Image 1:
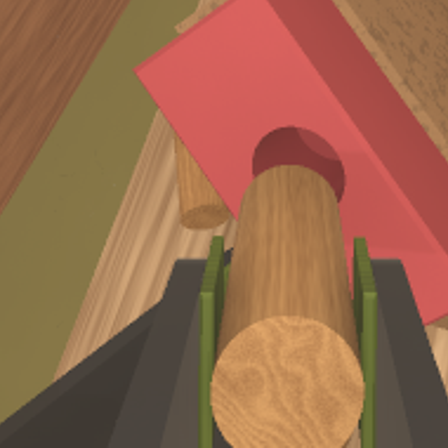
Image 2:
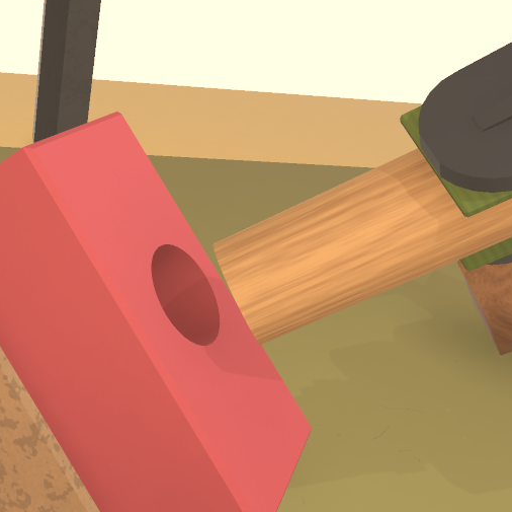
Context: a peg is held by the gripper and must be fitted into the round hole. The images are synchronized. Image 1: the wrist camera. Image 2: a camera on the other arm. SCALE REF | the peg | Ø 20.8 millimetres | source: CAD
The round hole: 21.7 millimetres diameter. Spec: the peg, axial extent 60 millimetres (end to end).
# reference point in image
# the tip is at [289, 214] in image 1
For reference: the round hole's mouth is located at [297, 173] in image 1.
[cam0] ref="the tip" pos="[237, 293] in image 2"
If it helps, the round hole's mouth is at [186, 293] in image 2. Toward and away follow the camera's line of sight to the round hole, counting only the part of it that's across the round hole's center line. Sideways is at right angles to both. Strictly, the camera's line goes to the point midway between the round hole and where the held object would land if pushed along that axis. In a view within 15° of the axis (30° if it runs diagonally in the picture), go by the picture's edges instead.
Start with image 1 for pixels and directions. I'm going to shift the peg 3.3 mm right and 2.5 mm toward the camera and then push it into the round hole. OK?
Not yet. That move goes the wrong way. Swing the peg's back end 12° left and 17° away from the camera, pivoting on its tip. Move the peg 3.3 mm left and 2.5 mm toward the camera. Then push it straight in.
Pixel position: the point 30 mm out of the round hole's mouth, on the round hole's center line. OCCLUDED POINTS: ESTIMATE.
[245, 250]
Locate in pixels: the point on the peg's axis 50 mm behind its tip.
[287, 352]
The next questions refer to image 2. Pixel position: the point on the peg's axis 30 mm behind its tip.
[389, 225]
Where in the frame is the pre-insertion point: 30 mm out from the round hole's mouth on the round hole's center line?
[320, 229]
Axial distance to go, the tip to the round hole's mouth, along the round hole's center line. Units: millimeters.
10.1 mm
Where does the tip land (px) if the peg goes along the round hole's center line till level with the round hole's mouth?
[195, 312]
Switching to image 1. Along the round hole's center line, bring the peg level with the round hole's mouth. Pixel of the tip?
[304, 190]
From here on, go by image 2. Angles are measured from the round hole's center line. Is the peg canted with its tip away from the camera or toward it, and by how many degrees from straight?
Tip toward the camera, 21°
